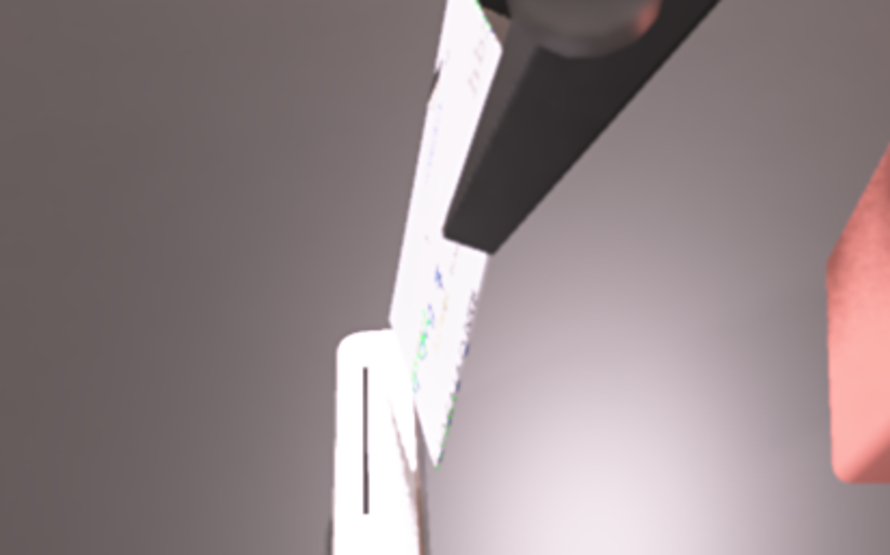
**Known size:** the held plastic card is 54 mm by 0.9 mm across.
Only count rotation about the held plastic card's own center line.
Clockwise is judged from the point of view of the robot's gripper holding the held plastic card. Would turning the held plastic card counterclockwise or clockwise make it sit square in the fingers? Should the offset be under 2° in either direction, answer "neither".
Clockwise

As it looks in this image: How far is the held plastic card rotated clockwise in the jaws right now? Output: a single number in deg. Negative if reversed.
-10

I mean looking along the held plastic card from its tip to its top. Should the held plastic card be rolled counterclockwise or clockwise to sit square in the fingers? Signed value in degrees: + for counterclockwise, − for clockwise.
10

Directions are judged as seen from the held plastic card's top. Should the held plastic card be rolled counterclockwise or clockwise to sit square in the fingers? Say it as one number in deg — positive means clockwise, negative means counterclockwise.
10
